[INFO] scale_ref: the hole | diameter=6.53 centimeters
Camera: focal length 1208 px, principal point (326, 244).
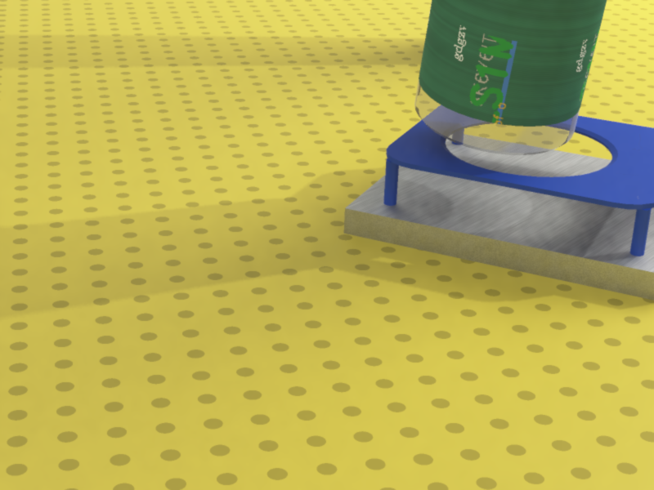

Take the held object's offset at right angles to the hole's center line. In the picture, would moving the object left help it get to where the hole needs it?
No
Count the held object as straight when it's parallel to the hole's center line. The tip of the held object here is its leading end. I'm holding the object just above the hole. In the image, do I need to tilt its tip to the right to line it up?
Yes
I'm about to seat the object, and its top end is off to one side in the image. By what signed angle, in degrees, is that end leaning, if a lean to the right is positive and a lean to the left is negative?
6°
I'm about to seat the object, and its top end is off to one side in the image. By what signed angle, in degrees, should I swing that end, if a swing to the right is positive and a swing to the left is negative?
-6°
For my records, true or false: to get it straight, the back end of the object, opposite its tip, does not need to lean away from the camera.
False
